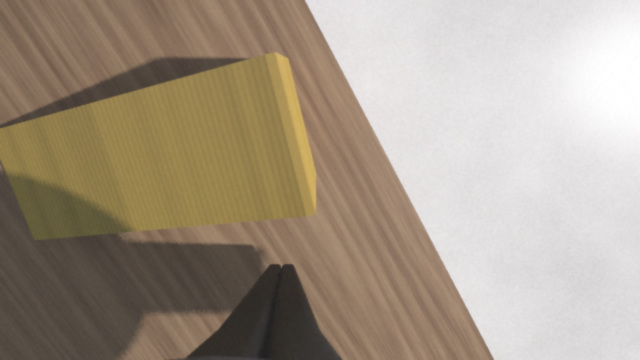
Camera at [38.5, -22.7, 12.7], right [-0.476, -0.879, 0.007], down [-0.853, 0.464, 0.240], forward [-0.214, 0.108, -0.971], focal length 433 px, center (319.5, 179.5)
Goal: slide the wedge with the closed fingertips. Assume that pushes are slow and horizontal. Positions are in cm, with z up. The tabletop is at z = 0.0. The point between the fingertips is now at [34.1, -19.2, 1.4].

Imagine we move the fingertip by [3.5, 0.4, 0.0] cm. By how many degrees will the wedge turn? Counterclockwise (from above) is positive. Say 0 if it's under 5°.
0

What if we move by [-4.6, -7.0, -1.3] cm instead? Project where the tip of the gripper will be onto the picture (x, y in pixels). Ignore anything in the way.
[548, 278]
